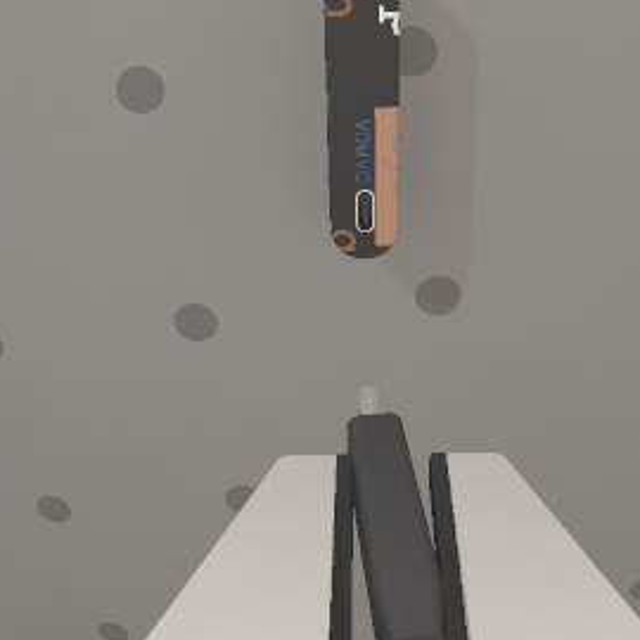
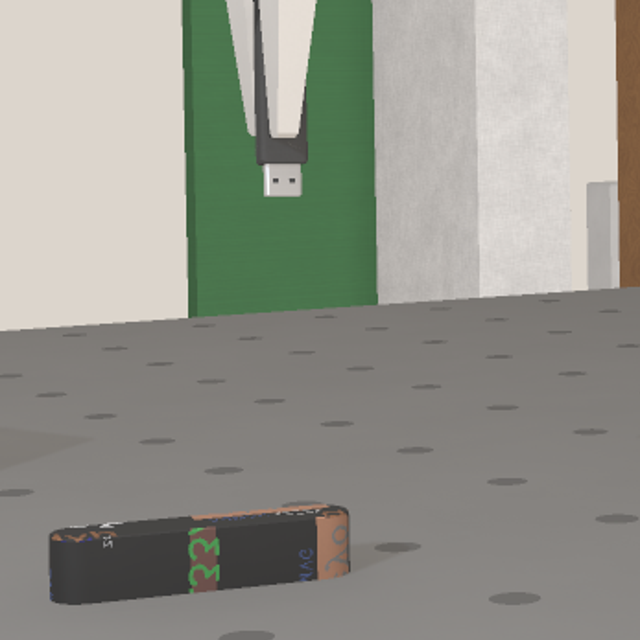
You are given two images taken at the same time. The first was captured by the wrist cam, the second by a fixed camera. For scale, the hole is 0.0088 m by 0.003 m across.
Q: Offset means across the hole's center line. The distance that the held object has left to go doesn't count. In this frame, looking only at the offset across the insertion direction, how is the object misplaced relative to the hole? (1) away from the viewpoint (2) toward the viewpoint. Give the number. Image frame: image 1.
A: 2
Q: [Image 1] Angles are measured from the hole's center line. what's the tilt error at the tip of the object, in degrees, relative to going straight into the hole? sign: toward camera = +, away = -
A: +2°
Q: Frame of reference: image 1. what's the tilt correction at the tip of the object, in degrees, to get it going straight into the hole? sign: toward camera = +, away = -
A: -2°
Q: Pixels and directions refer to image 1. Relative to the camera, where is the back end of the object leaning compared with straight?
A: Away from the camera
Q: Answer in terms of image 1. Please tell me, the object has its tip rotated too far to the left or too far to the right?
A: Too far to the left.
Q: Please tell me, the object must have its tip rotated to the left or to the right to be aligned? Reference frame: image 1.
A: To the right.
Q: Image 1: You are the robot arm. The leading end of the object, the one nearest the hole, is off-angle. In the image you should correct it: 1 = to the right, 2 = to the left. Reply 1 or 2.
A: 1
